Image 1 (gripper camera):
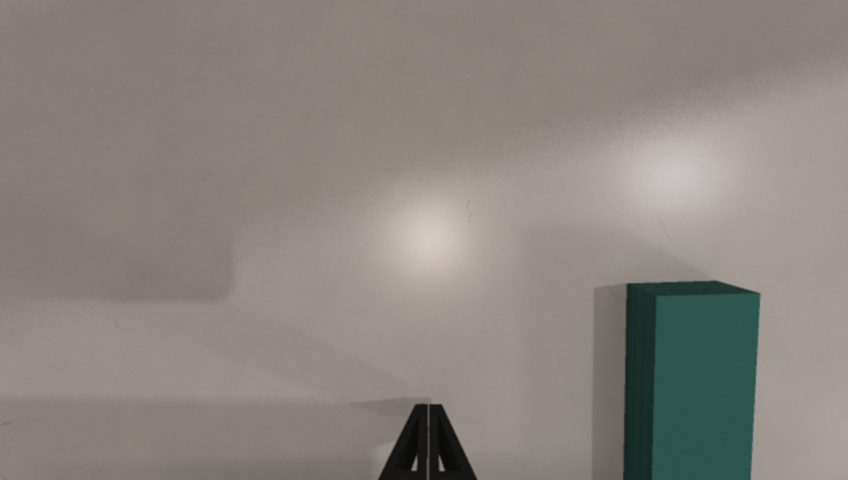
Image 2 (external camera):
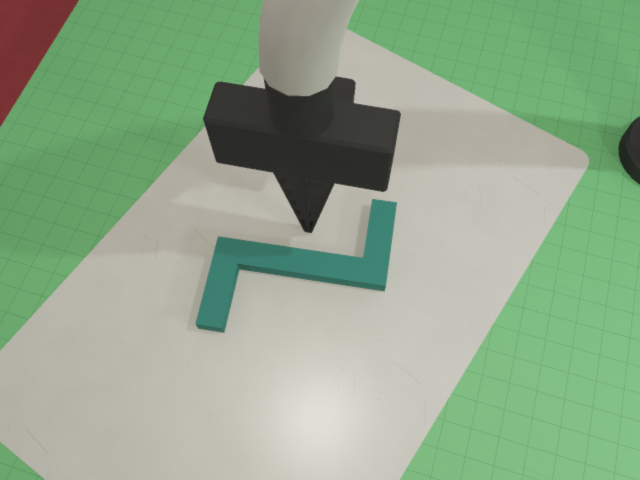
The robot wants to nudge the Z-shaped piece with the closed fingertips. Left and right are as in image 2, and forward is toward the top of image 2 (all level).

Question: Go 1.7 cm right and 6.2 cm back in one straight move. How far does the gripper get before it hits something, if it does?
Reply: About 2.4 cm
